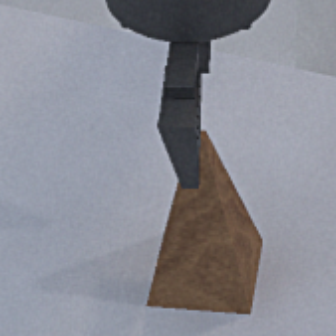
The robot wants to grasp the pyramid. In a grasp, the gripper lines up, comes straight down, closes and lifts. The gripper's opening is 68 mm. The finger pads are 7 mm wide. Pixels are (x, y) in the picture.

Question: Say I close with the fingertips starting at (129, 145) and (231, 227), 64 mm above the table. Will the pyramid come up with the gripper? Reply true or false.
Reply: false
